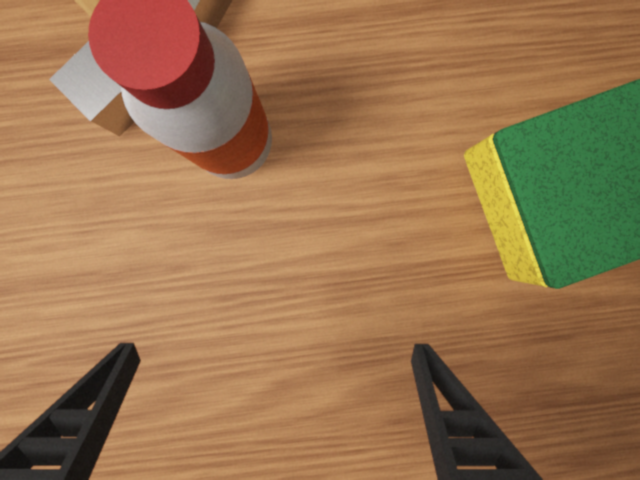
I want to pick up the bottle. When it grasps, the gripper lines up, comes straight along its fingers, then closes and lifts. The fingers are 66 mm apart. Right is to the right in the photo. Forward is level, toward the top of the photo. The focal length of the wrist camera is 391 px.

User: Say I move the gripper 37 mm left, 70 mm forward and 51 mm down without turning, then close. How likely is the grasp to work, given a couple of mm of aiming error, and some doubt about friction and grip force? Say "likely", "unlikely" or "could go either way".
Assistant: likely

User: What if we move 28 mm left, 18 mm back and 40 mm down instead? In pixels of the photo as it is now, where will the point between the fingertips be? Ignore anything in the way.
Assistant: (205, 371)

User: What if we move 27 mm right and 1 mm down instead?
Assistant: (387, 350)

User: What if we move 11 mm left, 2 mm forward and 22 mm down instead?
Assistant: (247, 322)

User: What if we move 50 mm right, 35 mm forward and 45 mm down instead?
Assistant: (428, 217)

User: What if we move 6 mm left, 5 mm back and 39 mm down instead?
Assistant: (270, 335)

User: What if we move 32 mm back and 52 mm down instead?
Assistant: (290, 399)

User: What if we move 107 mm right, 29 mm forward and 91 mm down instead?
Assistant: (520, 236)

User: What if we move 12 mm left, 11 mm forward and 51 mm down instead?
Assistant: (258, 282)
